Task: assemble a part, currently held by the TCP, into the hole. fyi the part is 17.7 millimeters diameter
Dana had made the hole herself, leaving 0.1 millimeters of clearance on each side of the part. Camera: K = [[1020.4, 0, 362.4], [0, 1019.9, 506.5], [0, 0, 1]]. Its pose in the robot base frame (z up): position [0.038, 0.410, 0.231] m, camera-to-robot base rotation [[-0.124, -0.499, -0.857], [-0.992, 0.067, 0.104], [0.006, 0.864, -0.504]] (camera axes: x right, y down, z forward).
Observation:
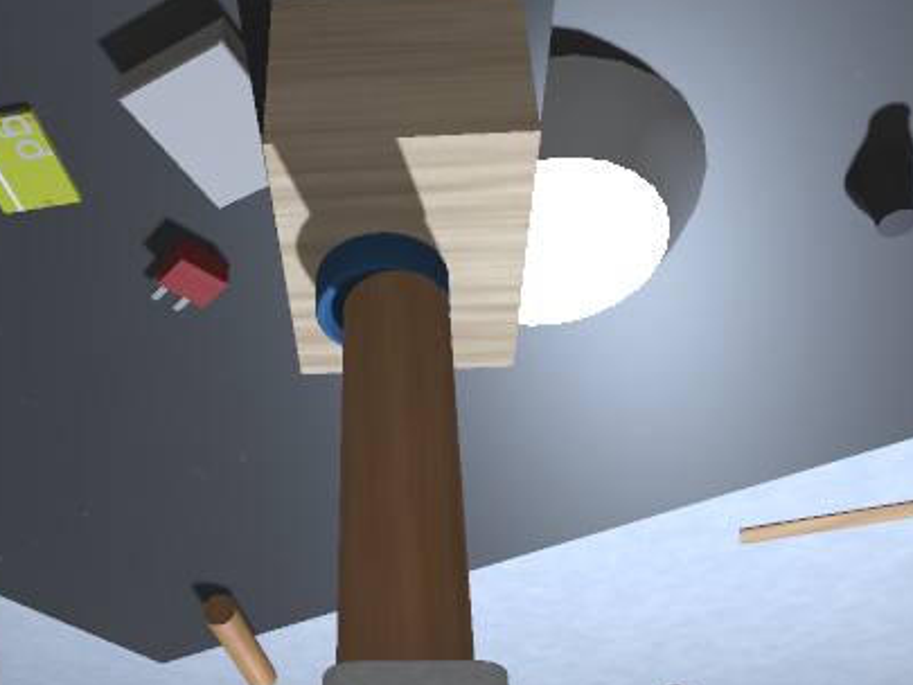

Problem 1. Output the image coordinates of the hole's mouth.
(383, 314)
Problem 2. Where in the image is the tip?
(396, 312)
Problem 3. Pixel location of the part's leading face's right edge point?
(449, 311)
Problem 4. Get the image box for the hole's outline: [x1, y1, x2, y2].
[330, 277, 435, 347]
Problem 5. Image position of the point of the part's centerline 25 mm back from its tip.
(399, 424)
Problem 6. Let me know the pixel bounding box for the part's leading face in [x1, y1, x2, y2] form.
[343, 270, 449, 351]
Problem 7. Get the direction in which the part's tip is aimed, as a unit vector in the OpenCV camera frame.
[0.00, -0.79, 0.61]
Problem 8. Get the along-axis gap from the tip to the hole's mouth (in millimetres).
2
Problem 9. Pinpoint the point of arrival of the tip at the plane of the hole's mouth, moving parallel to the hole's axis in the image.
(396, 301)
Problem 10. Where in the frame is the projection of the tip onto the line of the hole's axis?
(383, 325)
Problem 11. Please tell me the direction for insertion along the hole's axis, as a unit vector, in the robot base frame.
[0.00, 0.00, -1.00]
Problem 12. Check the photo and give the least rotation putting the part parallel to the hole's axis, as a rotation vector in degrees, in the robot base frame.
[0, -7, 0]
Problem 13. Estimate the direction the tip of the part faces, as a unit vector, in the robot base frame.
[-0.13, 0.01, -0.99]
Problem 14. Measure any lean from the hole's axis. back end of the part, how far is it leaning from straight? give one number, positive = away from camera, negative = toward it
-7.3°
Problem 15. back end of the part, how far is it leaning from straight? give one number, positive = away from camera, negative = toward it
-7.3°
